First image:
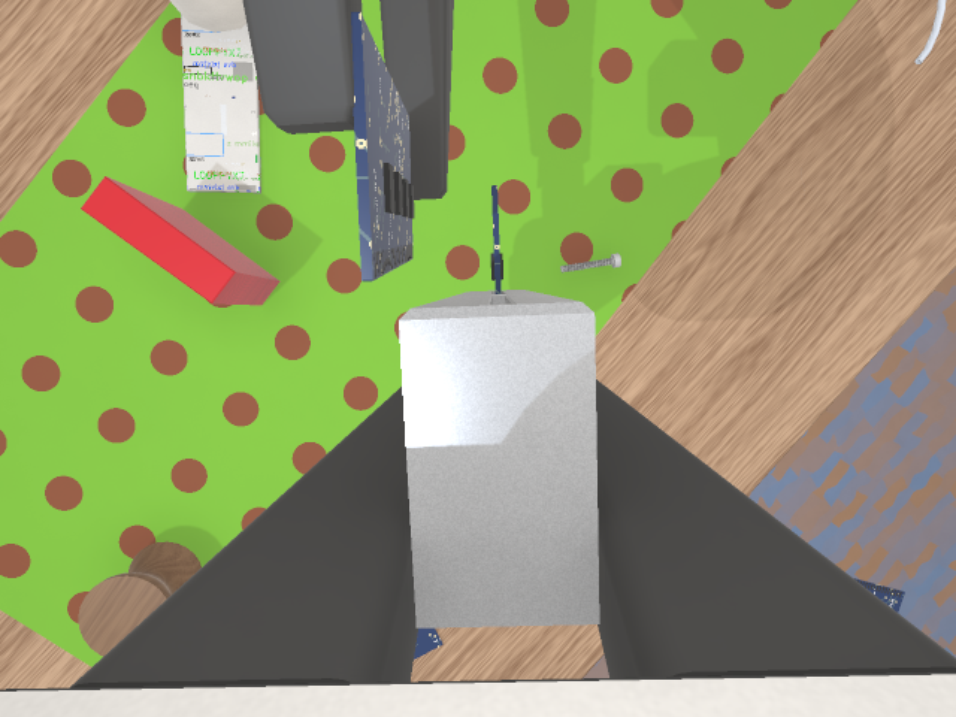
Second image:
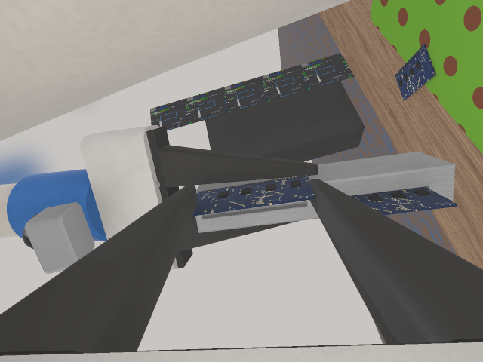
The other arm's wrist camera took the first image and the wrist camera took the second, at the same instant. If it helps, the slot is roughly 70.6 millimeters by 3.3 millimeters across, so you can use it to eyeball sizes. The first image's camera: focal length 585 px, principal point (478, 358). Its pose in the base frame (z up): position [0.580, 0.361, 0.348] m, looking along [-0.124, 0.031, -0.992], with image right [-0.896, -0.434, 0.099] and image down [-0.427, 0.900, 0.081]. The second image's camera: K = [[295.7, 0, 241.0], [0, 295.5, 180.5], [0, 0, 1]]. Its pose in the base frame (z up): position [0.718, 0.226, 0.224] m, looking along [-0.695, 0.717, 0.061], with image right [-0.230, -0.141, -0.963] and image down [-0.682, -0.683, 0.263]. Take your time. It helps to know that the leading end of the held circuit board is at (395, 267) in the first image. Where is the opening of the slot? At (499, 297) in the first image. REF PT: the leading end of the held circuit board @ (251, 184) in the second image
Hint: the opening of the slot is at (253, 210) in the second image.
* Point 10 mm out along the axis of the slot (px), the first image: (497, 246)
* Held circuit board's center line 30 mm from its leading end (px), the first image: (389, 105)
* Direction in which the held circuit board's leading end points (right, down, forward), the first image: [0.01, 0.98, 0.21]
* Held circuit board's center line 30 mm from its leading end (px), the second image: (247, 203)
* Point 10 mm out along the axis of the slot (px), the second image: (254, 216)
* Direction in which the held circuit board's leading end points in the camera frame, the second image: [0.10, -0.33, 0.94]
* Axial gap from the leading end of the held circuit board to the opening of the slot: 7 mm
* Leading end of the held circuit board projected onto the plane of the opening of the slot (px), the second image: (251, 181)
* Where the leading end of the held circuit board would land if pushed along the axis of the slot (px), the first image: (397, 301)
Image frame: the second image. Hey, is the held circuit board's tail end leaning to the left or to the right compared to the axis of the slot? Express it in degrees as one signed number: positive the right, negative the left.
-5
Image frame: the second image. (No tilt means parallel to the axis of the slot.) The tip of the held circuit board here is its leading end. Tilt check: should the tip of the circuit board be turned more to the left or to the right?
left
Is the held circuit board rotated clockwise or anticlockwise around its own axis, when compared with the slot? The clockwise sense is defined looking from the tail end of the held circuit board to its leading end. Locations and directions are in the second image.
Anticlockwise
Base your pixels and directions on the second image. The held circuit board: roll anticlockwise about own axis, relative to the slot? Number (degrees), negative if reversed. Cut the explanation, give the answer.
3
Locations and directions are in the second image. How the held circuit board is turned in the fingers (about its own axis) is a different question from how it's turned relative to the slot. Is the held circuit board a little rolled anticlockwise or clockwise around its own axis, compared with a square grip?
Anticlockwise
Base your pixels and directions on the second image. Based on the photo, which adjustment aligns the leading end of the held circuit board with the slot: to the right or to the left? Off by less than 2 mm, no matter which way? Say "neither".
neither
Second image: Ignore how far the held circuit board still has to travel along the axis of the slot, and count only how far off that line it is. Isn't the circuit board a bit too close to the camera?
Yes
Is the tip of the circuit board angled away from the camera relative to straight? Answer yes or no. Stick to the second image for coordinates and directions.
no
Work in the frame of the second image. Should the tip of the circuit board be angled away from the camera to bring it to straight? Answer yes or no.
yes
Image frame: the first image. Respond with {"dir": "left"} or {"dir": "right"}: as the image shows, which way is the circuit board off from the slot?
{"dir": "left"}
